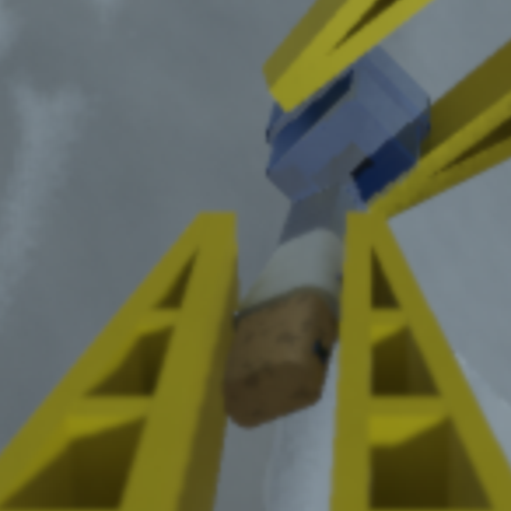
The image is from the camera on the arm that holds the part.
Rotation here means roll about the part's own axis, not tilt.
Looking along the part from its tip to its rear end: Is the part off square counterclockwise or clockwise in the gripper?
clockwise
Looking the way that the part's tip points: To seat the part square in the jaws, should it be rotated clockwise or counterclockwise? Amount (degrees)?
clockwise, 30.8 degrees
